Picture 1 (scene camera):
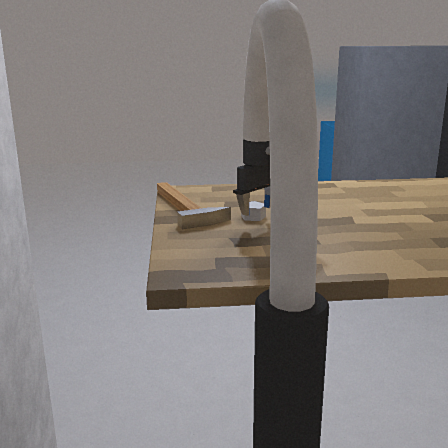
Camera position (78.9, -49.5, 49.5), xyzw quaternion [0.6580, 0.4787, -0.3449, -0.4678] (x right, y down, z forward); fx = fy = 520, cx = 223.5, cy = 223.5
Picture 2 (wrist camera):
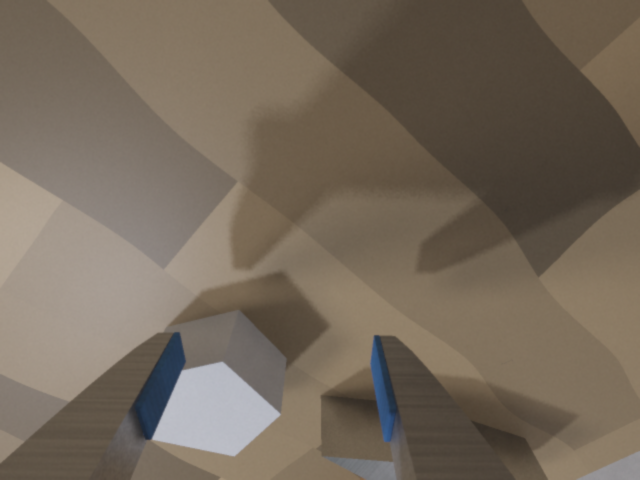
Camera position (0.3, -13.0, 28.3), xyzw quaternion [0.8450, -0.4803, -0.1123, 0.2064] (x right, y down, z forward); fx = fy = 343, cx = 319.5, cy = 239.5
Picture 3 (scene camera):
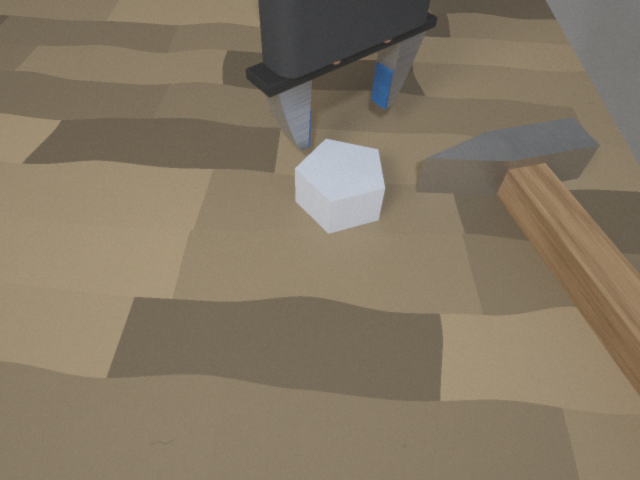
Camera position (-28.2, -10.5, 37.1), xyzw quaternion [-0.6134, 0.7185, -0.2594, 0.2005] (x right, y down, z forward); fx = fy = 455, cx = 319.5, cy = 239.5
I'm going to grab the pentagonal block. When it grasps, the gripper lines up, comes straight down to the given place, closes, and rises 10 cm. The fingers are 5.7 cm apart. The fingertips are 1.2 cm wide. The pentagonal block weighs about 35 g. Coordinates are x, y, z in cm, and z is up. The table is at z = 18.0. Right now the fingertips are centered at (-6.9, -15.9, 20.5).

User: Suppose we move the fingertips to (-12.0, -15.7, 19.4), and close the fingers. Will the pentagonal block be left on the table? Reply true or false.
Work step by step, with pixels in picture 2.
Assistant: Open fingertips: (141, 407) and (288, 409)
Their height above the table: 1.4 cm
Way in: clear.
The fingers overlap it by 1.2 cm from their tips.
Width at the pads: 4.0 cm
Once gripped, the pads press on it about 20° from head-on.
Weight: about 35 g
Center of mass: (215, 382), 1.4 cm horizontally from the middle of where it's gripped
The pads can hold that.
Answer: false

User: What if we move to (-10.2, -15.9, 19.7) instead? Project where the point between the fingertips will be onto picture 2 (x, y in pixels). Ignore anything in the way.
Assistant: (237, 390)

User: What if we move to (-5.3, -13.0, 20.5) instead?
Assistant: (210, 266)

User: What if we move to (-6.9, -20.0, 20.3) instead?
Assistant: (385, 389)

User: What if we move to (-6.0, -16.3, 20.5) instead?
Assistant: (304, 334)

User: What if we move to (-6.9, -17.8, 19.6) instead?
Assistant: (329, 348)

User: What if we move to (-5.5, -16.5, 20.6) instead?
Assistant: (316, 325)

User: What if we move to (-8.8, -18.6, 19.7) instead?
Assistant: (321, 392)
